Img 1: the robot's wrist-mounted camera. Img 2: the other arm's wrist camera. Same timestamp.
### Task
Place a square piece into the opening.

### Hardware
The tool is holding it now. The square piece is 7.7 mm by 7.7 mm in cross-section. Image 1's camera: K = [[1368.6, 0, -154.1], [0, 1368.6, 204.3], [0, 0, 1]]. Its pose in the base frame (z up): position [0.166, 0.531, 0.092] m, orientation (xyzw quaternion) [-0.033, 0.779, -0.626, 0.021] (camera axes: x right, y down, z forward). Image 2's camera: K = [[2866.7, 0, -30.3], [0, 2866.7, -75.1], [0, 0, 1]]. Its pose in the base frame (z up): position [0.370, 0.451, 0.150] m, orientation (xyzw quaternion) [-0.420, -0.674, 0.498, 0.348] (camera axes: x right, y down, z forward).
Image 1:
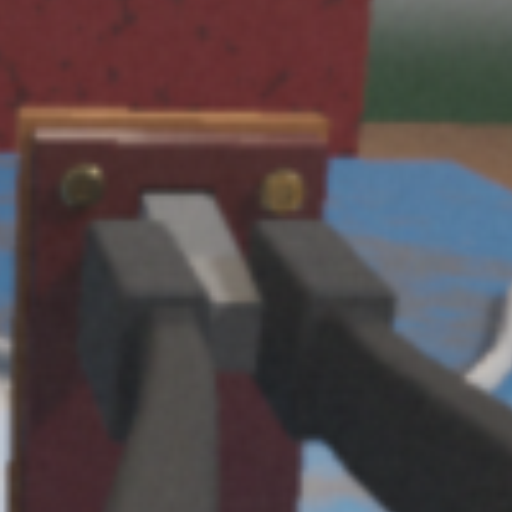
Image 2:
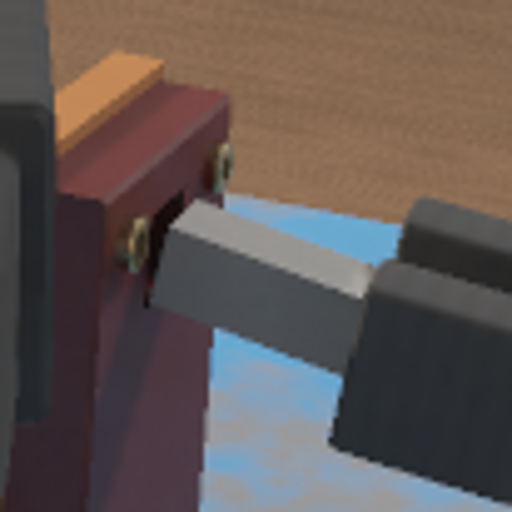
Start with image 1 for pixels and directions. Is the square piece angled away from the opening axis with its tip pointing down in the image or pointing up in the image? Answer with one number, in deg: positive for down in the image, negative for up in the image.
-10.1

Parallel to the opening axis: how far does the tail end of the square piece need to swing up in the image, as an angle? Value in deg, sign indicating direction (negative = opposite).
10.1

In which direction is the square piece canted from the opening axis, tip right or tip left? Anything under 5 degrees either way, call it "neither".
neither

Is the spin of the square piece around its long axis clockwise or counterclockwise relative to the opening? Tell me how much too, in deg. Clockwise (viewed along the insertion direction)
0.0 degrees

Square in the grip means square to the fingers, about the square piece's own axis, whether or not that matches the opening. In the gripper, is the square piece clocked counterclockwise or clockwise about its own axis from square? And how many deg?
Counterclockwise, 0.4 degrees
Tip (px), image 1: (174, 225)
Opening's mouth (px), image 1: (174, 224)
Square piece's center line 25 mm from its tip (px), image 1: (214, 325)
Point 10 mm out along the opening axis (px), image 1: (189, 245)
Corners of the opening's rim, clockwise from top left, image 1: (138, 186), (215, 188), (210, 261), (134, 259)
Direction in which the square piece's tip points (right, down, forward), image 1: [0.06, -0.38, 0.92]
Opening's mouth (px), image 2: (165, 247)
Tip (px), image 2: (173, 250)
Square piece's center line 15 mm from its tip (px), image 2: (329, 309)
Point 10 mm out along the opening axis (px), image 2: (270, 269)
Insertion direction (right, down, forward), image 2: [-0.91, -0.15, 0.38]
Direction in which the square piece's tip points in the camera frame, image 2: [-0.90, -0.31, 0.31]
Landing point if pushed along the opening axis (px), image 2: (164, 248)
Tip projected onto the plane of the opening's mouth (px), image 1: (172, 224)

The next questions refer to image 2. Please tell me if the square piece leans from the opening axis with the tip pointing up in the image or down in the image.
Up

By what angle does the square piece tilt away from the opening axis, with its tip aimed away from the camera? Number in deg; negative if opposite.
-4.8

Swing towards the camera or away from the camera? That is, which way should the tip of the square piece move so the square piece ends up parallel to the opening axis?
Away
